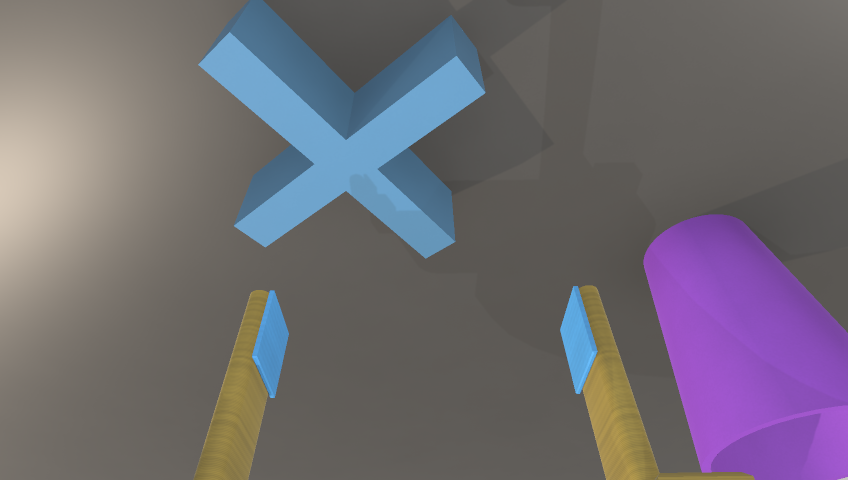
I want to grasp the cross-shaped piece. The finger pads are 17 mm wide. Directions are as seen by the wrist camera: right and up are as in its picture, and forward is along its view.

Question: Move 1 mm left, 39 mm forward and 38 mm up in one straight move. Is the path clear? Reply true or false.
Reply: true

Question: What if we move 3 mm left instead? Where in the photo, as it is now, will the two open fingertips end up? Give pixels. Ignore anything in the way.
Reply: [268, 312] and [552, 308]

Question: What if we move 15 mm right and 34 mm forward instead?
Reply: [361, 296] and [582, 293]

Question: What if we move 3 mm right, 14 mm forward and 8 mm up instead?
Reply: [306, 274] and [560, 271]

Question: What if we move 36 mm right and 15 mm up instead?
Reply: [432, 251] and [716, 247]
